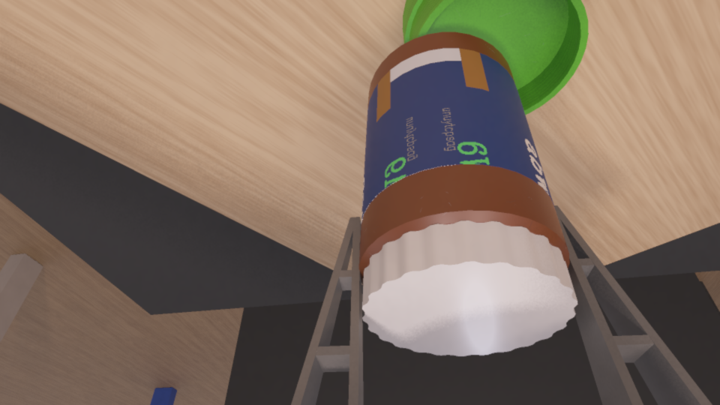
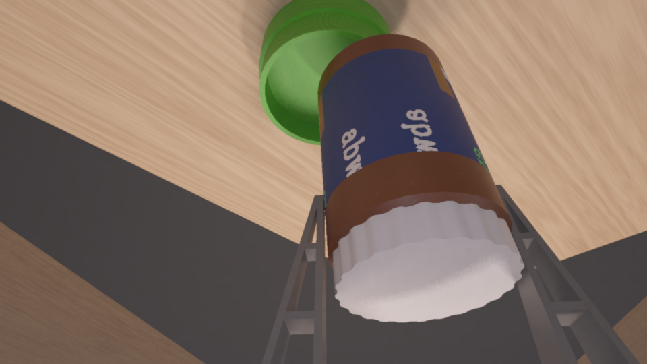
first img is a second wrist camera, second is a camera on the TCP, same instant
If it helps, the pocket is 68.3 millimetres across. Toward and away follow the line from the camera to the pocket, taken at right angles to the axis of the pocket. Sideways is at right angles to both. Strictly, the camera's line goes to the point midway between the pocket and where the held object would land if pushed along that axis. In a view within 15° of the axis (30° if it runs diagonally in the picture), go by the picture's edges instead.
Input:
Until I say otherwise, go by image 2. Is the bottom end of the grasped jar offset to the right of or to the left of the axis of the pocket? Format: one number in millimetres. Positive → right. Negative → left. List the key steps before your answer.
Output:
Leading end at [379, 90], pocket at [328, 95]
Gap along the axis ≈ 11.5 mm
Pushed straight in, it lands at [377, 77]
Its miss has a component of 50.2 px right
Scale that way ≈ 1.91 px/mm
Offset = 50.2 / 1.91 = 26.3 mm
=> 26.3

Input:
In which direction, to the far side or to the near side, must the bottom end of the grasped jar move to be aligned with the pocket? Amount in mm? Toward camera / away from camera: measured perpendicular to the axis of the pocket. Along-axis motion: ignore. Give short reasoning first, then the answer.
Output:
Image 2: leading end at [379, 90], pocket at [328, 95]
Image 1: leading end at [438, 96], pocket at [496, 59]
Let g be the gap along the axis, d the offset away from image 2's camera, and s the offset to the right in image 2
s ≈ 26.2 mm
In image 2 it looks -1.3 mm out along the axis: 0.6 g + 0.8 d - 0.08 s = -1.3
In image 1 it looks 4.5 mm out along the axis: 0.57 g - 0.77 d - 0.3 s = 4.5
Solving: g = 11.4 mm, d = -7.6 mm
=> 7.6 mm to the far side
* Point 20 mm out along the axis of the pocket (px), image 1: [506, 85]
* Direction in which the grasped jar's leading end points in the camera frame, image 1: [0.05, -0.77, 0.64]
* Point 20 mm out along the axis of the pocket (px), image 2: [329, 120]
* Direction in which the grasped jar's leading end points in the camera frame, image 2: [-0.05, -0.76, 0.65]
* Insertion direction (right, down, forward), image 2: [-0.01, -0.76, 0.65]
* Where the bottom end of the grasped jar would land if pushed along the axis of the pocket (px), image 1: [436, 81]

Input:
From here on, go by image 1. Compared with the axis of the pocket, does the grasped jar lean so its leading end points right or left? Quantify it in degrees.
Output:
2 degrees right

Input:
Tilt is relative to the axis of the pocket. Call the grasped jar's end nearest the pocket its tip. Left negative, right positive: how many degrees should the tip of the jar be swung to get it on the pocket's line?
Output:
-2°
